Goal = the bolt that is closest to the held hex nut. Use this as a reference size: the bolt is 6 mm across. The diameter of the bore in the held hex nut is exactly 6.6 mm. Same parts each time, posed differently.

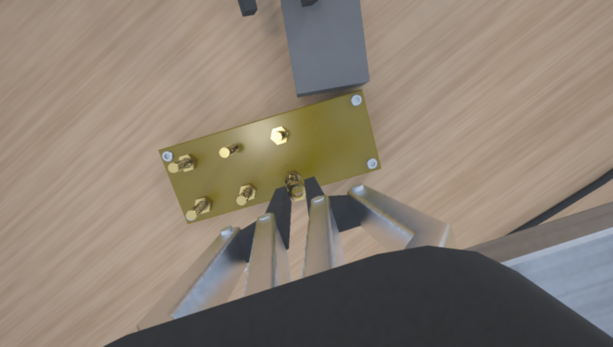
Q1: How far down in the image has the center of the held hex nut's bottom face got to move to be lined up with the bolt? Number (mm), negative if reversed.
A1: -2
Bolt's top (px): (291, 186)
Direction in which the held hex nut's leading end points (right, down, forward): [0.01, -0.17, 0.99]

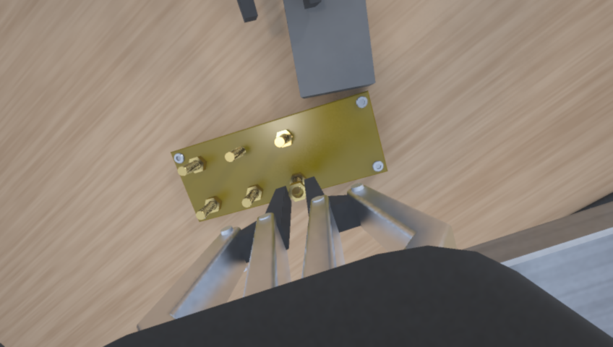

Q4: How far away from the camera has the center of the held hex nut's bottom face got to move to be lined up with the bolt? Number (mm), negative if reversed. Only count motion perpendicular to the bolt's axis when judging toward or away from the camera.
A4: 1
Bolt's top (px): (294, 189)
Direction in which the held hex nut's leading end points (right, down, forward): [-0.04, -0.19, 0.98]

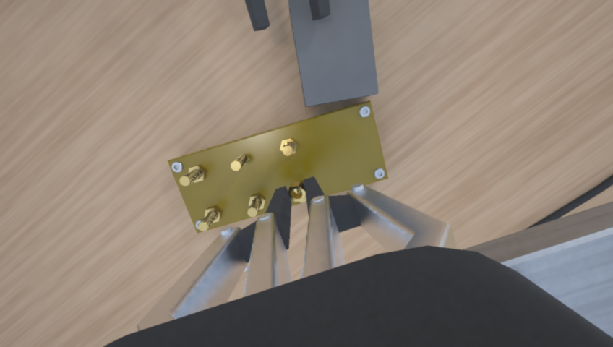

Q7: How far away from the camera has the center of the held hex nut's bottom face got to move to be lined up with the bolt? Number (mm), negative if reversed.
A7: 6
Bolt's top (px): (302, 198)
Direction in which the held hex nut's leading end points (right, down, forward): [0.21, -0.45, 0.87]

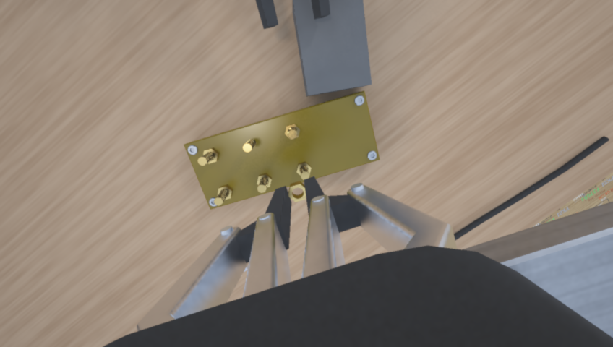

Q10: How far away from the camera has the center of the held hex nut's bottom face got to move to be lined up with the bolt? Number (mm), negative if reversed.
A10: 0
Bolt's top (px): (305, 176)
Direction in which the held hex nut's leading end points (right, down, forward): [-0.07, -0.32, 0.94]

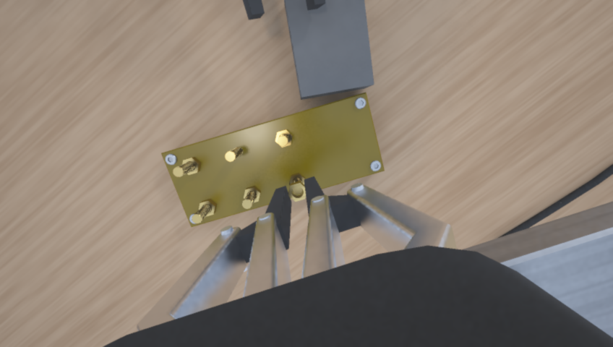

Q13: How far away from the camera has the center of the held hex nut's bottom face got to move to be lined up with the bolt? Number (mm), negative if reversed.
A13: 0
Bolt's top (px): (297, 189)
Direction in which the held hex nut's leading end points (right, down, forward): [-0.04, -0.19, 0.98]

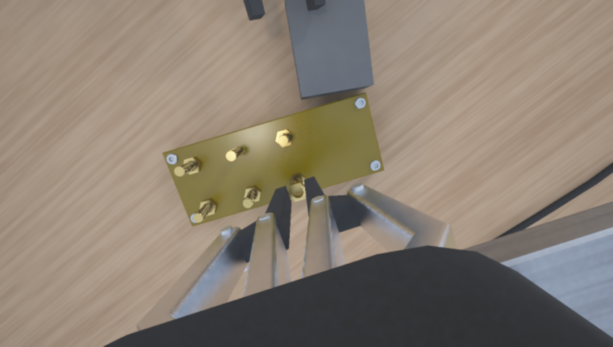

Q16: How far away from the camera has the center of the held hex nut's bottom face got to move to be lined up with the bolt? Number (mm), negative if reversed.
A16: 0
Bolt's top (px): (297, 188)
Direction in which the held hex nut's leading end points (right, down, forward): [-0.04, -0.19, 0.98]

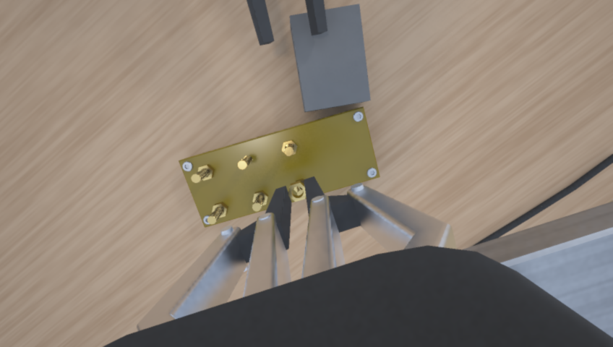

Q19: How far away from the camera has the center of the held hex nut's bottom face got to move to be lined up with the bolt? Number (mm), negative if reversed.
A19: 8
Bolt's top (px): (301, 194)
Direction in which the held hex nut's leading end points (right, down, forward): [-0.04, -0.19, 0.98]

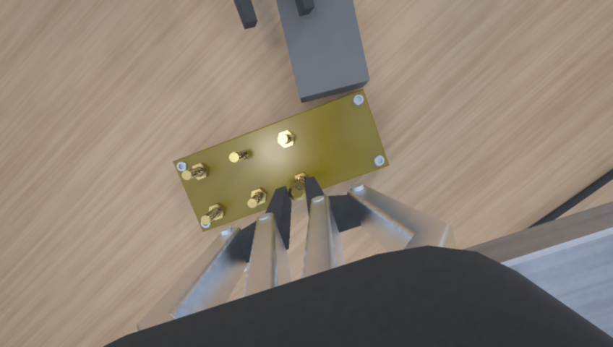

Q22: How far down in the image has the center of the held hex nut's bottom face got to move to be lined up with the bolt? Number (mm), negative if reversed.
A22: -2
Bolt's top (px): (300, 185)
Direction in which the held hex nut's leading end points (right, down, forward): [0.05, -0.15, 0.99]
